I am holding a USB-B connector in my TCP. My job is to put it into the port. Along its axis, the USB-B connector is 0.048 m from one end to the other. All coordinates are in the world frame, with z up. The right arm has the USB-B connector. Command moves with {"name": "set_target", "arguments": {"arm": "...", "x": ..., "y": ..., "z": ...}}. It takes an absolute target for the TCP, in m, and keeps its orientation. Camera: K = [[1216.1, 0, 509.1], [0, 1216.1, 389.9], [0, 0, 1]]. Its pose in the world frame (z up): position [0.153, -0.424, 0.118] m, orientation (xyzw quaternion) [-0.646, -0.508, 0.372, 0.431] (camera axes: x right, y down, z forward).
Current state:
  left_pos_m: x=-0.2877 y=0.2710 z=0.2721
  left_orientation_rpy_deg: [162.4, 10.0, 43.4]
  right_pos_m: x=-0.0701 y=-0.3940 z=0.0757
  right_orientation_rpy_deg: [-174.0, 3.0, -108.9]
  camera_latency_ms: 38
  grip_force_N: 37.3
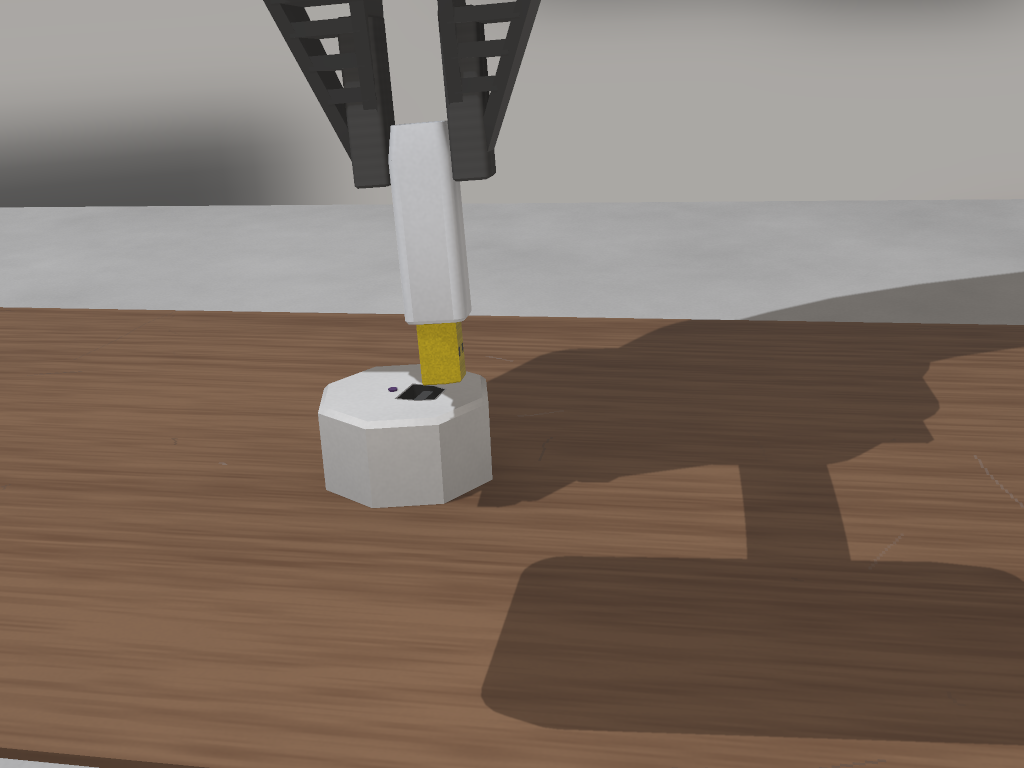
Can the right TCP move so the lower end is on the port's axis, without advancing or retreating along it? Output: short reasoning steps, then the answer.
Now at x=-0.0701 y=-0.3940 z=0.0757
Move by x=-0.0199 y=-0.0023 z=0.0000
x: -0.0701 - 0.0199 = -0.0900
y: -0.3940 - 0.0023 = -0.3963
z: 0.0757 + 0.0000 = 0.0757
=> {"name": "set_target", "arguments": {"arm": "right", "x": -0.0900, "y": -0.3963, "z": 0.0757}}
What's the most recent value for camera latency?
38 ms
